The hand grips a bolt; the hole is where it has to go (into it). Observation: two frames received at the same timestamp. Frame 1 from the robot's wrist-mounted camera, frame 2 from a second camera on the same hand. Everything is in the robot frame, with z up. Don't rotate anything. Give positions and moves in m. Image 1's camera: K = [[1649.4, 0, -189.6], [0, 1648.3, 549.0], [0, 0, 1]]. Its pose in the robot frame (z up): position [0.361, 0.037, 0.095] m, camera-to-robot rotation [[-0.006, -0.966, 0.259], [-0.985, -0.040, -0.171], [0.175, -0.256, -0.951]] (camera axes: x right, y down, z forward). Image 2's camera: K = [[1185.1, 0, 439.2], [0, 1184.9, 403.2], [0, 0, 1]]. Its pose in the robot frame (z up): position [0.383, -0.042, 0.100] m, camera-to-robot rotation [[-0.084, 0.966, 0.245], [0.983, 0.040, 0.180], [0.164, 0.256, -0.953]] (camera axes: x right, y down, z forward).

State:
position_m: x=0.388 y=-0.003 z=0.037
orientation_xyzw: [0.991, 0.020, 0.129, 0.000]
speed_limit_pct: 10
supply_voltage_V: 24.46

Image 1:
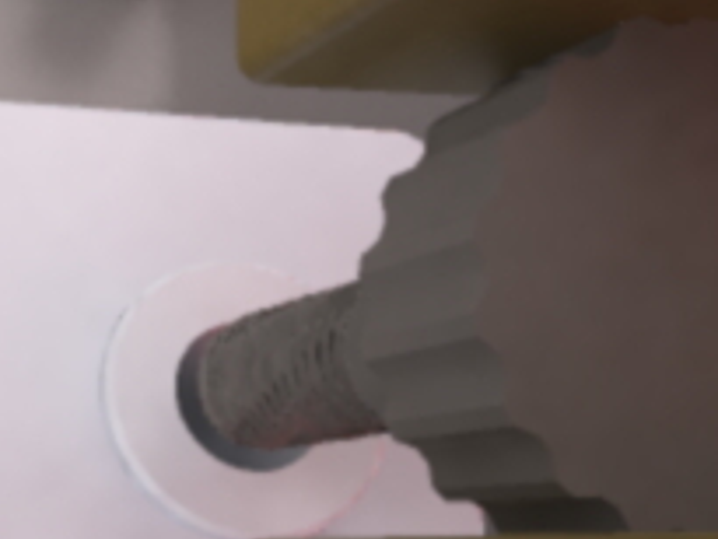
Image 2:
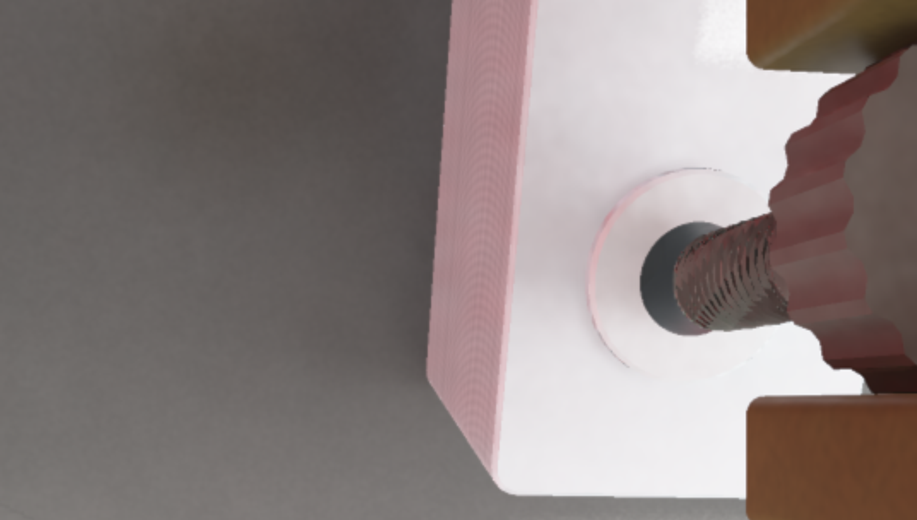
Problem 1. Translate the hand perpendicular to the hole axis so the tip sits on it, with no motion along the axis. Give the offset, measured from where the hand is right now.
x=0.000 y=-0.001 z=0.000
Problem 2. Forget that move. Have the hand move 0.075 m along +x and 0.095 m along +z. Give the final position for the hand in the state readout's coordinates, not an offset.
x=0.463 y=-0.003 z=0.132
